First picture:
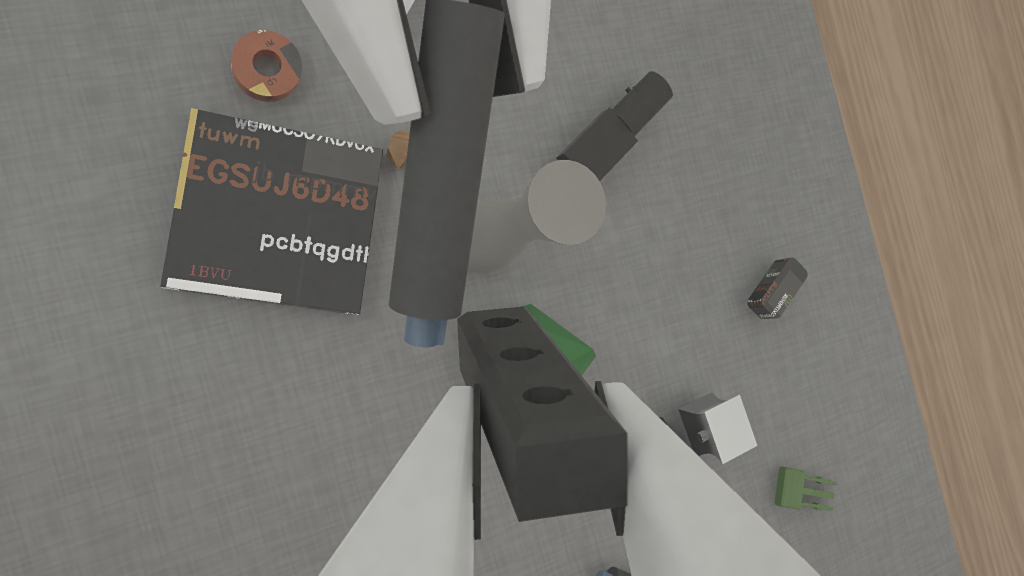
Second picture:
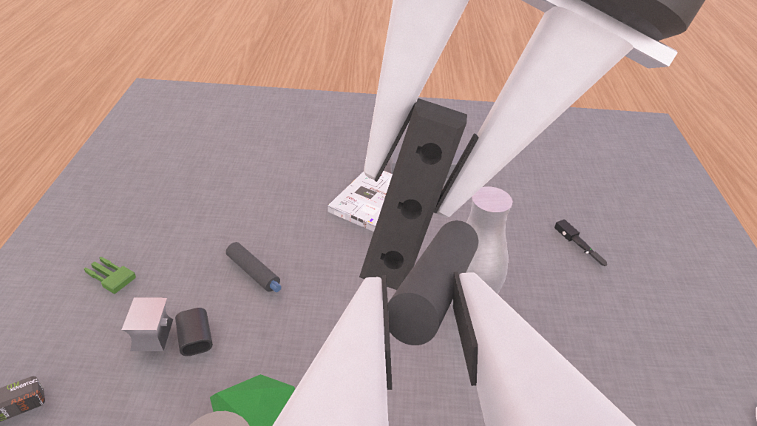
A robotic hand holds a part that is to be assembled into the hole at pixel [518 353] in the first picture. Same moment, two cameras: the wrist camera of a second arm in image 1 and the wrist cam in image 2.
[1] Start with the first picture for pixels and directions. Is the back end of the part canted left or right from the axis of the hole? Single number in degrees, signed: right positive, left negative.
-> 11
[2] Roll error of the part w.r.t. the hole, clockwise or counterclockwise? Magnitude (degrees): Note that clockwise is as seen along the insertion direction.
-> 3° clockwise
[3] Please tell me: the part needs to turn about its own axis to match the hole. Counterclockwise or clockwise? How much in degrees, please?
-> 3° counterclockwise
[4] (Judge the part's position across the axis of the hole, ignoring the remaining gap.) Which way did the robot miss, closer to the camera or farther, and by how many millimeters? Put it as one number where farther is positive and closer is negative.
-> -1.5 mm
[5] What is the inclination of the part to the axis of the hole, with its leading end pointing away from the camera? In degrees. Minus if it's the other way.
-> -1
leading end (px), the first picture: (420, 341)
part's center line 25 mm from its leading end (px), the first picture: (436, 220)
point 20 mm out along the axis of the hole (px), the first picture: (515, 260)
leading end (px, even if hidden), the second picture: (461, 234)
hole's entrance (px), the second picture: (411, 209)
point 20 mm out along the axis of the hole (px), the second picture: (405, 231)
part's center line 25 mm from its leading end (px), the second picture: (445, 260)
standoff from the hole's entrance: 4.4 mm
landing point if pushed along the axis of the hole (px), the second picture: (461, 229)
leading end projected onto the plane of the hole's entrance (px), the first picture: (422, 362)
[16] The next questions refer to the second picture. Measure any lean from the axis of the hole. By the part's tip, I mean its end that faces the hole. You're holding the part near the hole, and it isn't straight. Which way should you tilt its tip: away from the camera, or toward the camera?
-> toward
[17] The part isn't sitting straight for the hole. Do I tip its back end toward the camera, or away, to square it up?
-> Away
